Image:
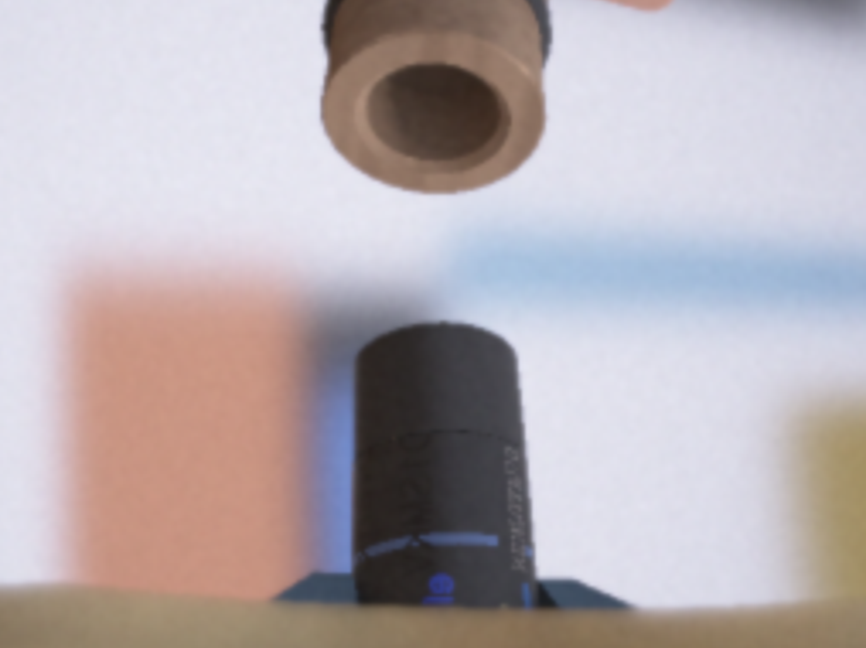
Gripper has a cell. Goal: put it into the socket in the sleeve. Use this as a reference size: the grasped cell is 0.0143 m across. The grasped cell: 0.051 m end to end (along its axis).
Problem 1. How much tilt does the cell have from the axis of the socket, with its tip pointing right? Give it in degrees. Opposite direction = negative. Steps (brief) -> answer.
Tip at [435, 363]
20 mm back along its center line: [443, 588]
If it were straight, that would be at [417, 587]
The difference has a component of 26.3 px right
At about 13.07 px/mm, that's 26.3 / 13.07 = 2.0 mm
Its back end leans asin(2.0 / 20) = 6° that way, so its tip points left
Answer: -6

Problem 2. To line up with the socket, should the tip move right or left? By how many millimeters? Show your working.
Tip at [435, 363], socket at [432, 121]
Gap along the axis ≈ 31.0 mm
Pushed straight in, it lands at [447, 115]
Its miss has a component of 14.4 px right
Scale that way ≈ 9.27 px/mm
Offset = 14.4 / 9.27 = 1.6 mm
Answer: Left, 1.6 mm

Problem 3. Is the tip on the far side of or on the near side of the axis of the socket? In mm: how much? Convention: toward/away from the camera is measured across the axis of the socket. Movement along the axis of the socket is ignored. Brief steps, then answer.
Tip at [435, 363], socket at [432, 121]
Gap along the axis ≈ 31.0 mm
Pushed straight in, it lands at [447, 115]
Its miss has a component of 6.4 px to the near side
Scale that way ≈ 6.71 px/mm
Offset = 6.4 / 6.71 = 1.0 mm
Answer: Near side, 1.0 mm
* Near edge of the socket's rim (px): [434, 69]
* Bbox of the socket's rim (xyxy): [364, 69, 500, 167]
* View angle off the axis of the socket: 43°
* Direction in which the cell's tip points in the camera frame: [0.04, -0.83, 0.55]
